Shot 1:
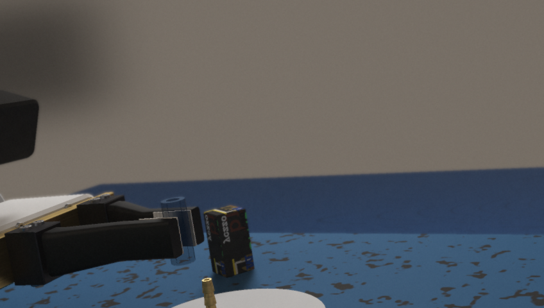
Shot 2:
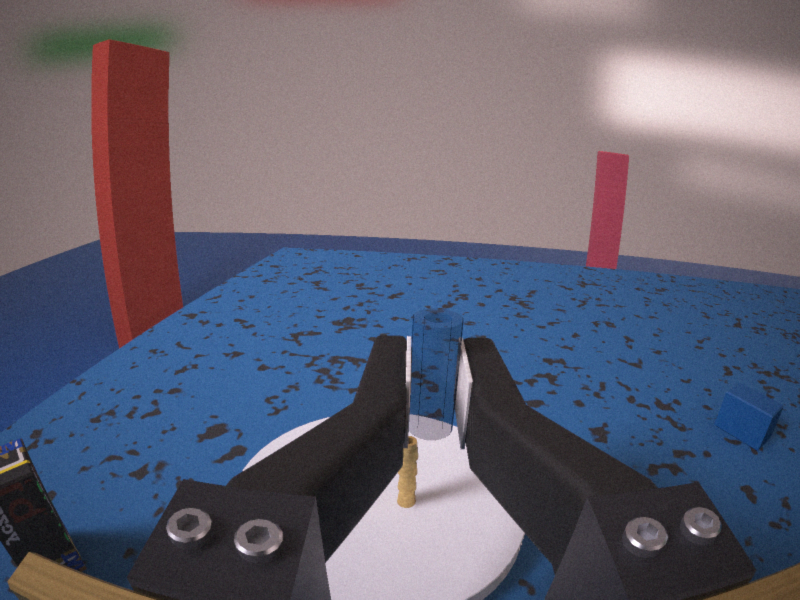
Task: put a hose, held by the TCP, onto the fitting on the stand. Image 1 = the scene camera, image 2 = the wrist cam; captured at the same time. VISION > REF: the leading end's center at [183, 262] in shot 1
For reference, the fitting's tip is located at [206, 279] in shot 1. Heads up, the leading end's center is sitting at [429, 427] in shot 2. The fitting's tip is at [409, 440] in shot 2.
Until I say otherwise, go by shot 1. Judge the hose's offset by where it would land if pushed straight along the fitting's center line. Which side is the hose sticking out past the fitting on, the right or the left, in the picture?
left
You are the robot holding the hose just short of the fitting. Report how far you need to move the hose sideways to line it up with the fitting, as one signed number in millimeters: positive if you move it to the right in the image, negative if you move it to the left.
+8.6 mm
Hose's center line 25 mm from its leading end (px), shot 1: [173, 206]
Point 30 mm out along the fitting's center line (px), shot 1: [195, 213]
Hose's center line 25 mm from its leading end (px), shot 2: [437, 330]
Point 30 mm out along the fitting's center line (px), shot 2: [413, 335]
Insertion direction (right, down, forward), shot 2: [-0.02, 0.94, 0.33]
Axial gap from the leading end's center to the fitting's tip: 9.6 mm
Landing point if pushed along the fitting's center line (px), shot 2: [427, 458]
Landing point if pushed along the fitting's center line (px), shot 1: [187, 283]
